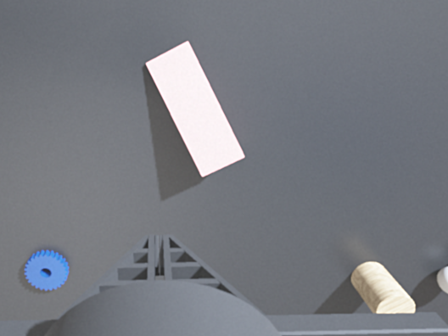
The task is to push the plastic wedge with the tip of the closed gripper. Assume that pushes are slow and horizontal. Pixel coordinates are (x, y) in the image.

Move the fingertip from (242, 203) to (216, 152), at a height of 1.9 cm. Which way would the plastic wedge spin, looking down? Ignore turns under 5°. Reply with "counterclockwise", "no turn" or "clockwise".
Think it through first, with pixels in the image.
In the image, it goes mostly up.
The center of mass is at (201, 122).
The push's line passes through the center of mass.
Pushing up, through the center of mass, slides it with almost no turn.
Answer: no turn
